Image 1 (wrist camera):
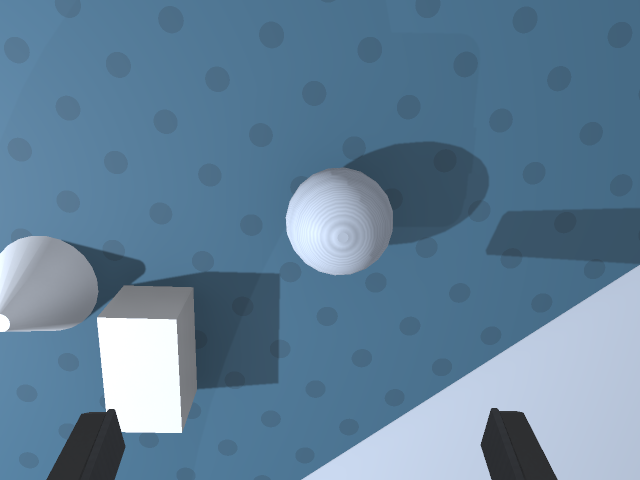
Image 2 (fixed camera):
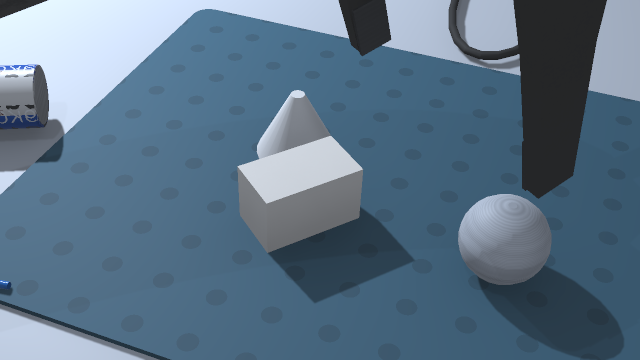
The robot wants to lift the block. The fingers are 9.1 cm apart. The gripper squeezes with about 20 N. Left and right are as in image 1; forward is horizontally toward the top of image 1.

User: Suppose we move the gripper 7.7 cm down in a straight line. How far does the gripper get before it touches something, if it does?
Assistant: About 6.1 cm
